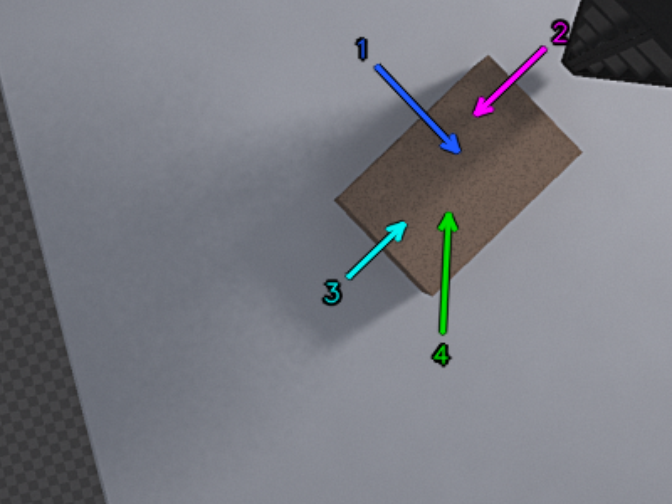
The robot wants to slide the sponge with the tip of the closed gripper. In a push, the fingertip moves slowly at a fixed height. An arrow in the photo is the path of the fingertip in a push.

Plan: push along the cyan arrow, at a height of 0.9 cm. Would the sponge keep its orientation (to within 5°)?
Yes.
